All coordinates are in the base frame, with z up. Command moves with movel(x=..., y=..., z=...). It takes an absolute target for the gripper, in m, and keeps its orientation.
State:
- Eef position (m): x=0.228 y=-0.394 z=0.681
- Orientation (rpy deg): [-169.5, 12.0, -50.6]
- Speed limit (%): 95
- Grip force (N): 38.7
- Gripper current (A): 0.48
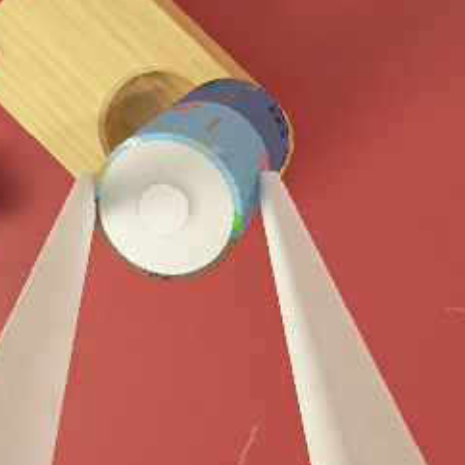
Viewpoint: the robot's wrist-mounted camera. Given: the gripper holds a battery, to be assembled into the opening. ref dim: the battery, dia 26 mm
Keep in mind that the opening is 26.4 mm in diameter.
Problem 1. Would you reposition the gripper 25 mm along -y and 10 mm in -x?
movel(x=0.218, y=-0.419, z=0.681)
